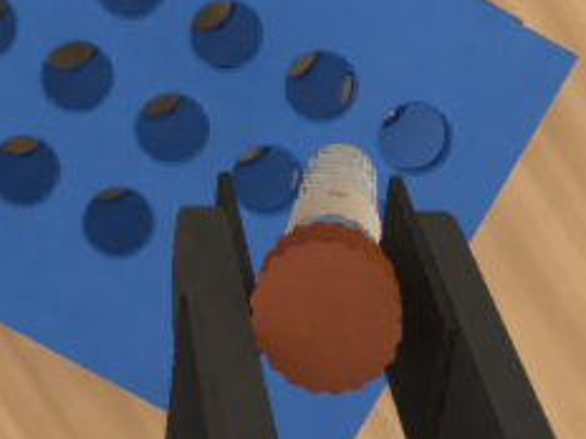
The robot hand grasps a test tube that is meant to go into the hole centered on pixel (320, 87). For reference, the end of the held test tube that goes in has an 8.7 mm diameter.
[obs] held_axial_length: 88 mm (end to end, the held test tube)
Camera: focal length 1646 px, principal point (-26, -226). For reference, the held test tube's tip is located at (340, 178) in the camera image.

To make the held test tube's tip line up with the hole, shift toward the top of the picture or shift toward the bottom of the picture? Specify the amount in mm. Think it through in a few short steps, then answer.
Leading end at (340, 178), hole at (320, 87)
Gap along the axis ≈ 15.6 mm
Pushed straight in, it lands at (313, 141)
Its miss has a component of 54.1 px toward the bottom of the picture
Scale that way ≈ 7.38 px/mm
Offset = 54.1 / 7.38 = 7.3 mm
So: up, 7.3 mm
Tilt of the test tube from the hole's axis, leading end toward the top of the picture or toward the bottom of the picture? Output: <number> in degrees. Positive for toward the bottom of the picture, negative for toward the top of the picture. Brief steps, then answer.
Leading end at (340, 178)
50 mm back along its center line: (333, 238)
If it were straight, that would be at (463, 345)
The difference has a component of 97.9 px toward the top of the picture
At about 10.38 px/mm, that's 97.9 / 10.38 = 9.4 mm
Its back end leans asin(9.4 / 50) = 11° that way, so its leading end points toward the bottom of the picture
So: 11
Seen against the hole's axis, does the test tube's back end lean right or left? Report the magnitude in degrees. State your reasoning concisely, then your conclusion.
Leading end at (340, 178)
50 mm back along its center line: (333, 238)
If it were straight, that would be at (463, 345)
The difference has a component of 125.1 px left
At about 10.63 px/mm, that's 125.1 / 10.63 = 11.8 mm
Its back end leans asin(11.8 / 50) = 14° that way, so its leading end points right
So: left, 14°
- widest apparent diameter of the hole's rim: 69 px
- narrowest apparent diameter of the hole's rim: 67 px
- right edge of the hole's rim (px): (354, 87)
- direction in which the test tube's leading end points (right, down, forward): [0.23, 0.12, 0.97]
